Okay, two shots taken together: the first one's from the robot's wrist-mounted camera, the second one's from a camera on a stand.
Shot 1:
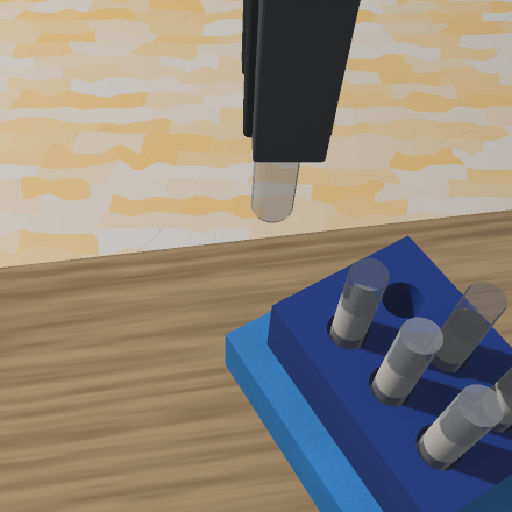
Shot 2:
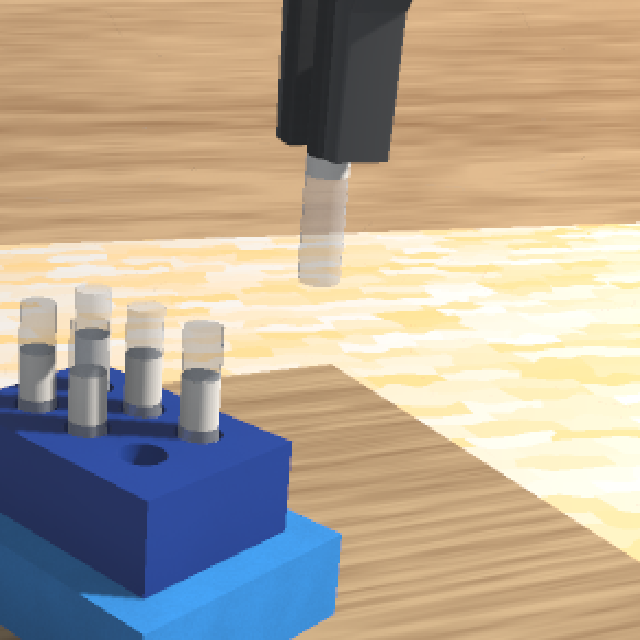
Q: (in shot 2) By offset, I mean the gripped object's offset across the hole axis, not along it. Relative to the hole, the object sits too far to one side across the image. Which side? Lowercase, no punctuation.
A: right
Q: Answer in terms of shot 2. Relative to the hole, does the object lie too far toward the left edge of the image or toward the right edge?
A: It lies too far toward the right edge.
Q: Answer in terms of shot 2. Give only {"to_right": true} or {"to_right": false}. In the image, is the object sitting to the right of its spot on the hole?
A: {"to_right": true}
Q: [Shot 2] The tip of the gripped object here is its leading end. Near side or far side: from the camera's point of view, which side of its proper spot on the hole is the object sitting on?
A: Far side
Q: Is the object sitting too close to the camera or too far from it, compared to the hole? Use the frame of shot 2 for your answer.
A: Too far
